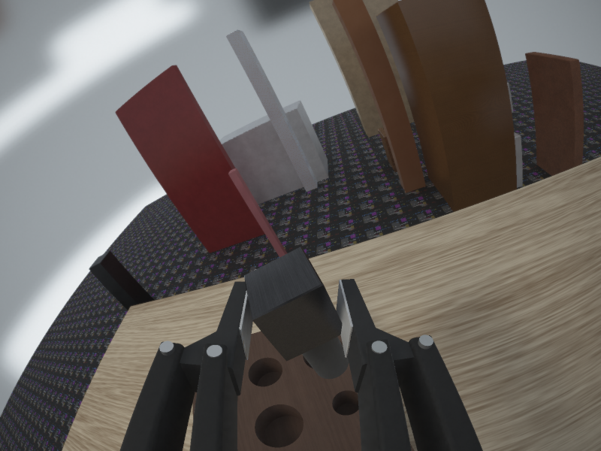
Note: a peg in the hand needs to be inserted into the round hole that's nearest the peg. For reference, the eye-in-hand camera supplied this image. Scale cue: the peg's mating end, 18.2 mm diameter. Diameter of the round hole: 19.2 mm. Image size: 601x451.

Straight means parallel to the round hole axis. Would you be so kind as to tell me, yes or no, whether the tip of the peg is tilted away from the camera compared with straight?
Yes
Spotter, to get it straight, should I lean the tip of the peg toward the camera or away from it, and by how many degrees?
Toward the camera, 2°
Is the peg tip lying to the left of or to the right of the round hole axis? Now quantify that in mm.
4.2 mm left
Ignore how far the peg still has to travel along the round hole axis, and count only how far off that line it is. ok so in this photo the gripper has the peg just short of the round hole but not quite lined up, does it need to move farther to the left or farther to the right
farther to the right
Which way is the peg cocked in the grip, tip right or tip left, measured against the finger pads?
right
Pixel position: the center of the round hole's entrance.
(346, 402)
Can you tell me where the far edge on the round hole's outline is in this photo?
(344, 390)
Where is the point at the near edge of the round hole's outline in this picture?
(348, 415)
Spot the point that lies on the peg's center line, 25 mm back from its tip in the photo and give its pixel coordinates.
(316, 340)
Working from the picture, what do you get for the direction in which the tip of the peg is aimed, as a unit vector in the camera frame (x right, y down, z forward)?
[0.38, 0.79, 0.49]
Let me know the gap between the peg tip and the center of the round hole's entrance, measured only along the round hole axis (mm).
51.8
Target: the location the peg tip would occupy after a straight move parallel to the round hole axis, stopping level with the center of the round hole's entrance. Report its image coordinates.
(340, 404)
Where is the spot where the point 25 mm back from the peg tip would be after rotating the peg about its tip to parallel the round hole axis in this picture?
(327, 336)
